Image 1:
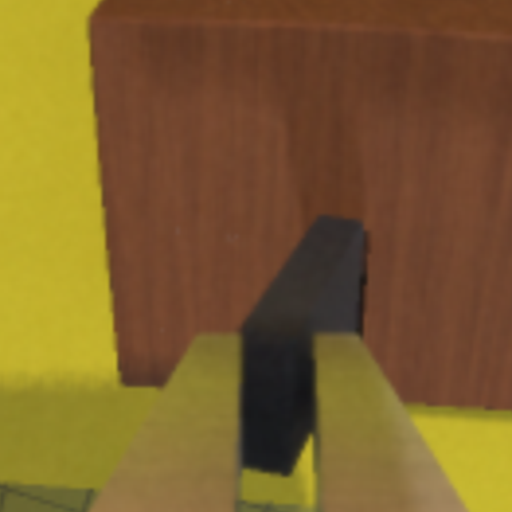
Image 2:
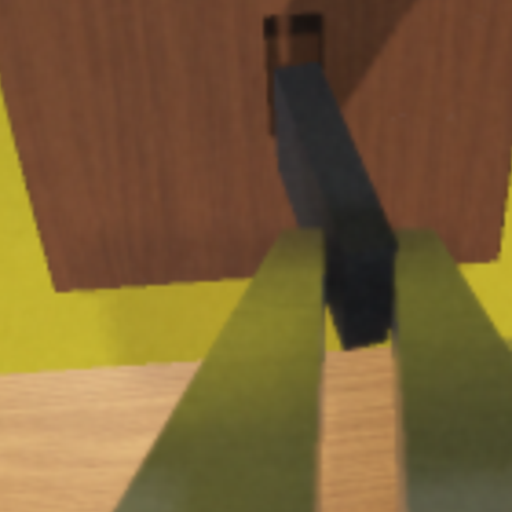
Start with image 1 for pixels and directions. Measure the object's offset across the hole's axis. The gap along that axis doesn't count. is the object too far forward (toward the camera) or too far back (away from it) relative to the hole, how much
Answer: too far forward, 4.1 mm

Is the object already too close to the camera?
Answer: Yes

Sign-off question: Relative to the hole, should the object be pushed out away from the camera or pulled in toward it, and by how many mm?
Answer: Out away from the camera, 4.1 mm

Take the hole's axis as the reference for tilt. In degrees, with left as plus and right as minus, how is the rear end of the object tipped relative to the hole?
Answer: +11°

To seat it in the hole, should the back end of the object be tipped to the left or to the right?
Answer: right

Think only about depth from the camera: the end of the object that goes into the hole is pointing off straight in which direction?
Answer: Away from the camera
